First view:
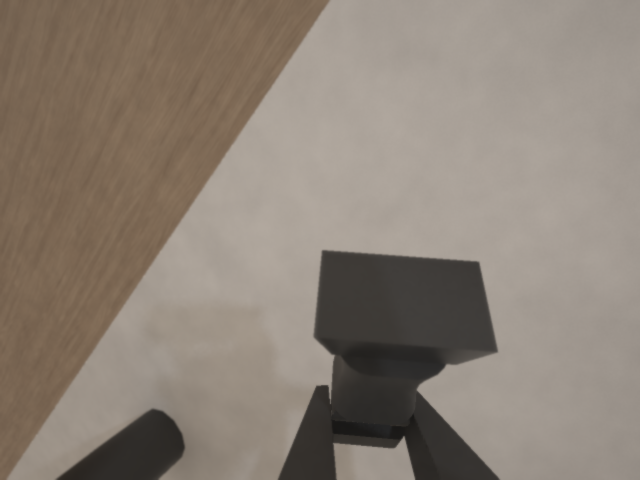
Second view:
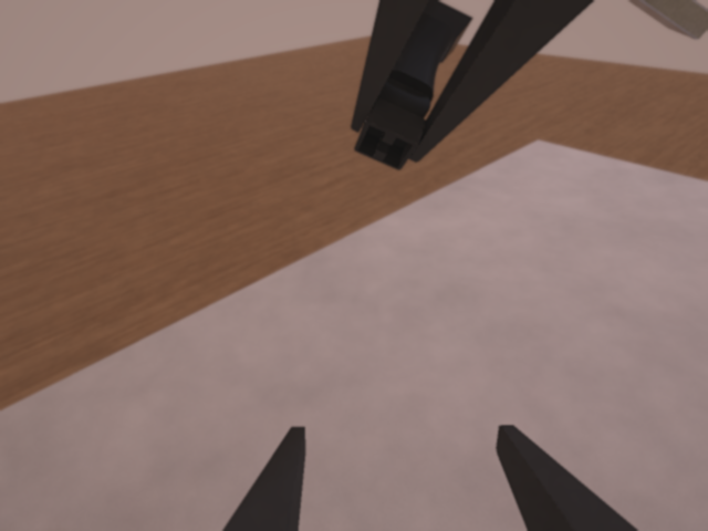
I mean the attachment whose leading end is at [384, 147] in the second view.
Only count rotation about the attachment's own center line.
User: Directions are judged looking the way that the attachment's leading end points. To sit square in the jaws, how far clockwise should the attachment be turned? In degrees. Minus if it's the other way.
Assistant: -5

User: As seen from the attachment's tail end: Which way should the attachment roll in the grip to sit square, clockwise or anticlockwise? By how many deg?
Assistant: Anticlockwise, 5°

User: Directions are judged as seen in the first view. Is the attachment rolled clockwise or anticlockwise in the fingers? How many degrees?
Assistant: Clockwise, 5°
